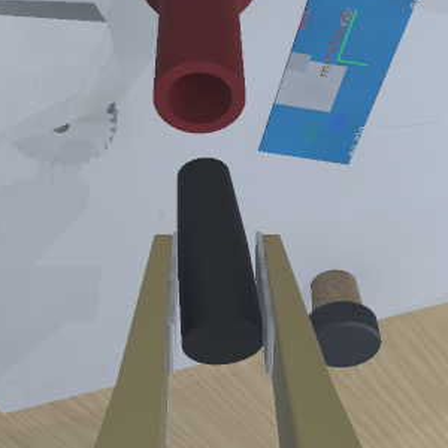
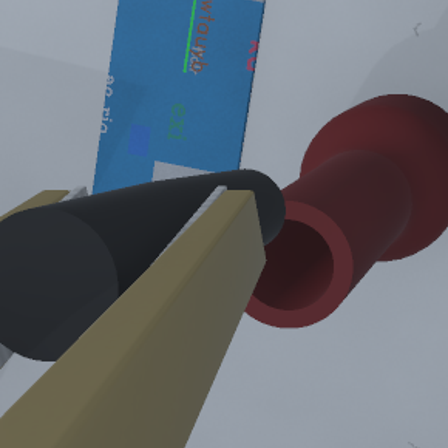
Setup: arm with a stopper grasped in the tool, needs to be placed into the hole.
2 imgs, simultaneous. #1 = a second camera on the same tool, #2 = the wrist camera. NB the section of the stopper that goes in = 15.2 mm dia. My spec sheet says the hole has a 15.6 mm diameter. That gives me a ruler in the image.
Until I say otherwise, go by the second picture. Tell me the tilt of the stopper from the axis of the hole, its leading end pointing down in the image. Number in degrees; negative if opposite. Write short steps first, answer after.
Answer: Leading end at (246, 209)
30 mm back along its center line: (115, 258)
If it were straight, that would be at (138, 276)
The difference has a component of 18.1 px up in the image
At about 8.34 px/mm, that's 18.1 / 8.34 = 2.2 mm
Its tail end leans asin(2.2 / 30) = 4° that way, so its leading end points down in the image
Answer: 4
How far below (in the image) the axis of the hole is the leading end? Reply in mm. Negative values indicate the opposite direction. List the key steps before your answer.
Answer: Leading end at (246, 209), hole at (286, 265)
Gap along the axis ≈ 12.3 mm
Pushed straight in, it lands at (277, 189)
Its miss has a component of 75.7 px up in the image
Scale that way ≈ 5.91 px/mm
Offset = 75.7 / 5.91 = 12.8 mm
Answer: -12.8
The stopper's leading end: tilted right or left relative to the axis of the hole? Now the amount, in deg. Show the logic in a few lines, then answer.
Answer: Leading end at (246, 209)
30 mm back along its center line: (115, 258)
If it were straight, that would be at (138, 276)
The difference has a component of 22.7 px left
At about 8.59 px/mm, that's 22.7 / 8.59 = 2.6 mm
Its tail end leans asin(2.6 / 30) = 5° that way, so its leading end points right
Answer: right, 5 degrees
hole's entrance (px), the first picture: (199, 98)
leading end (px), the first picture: (203, 175)
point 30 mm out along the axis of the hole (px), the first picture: (199, 192)
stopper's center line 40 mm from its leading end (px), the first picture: (223, 336)
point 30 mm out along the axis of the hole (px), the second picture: (202, 339)
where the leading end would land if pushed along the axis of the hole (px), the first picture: (203, 139)
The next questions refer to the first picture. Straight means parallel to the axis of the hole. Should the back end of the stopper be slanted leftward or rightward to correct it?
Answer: It should be slanted leftward.
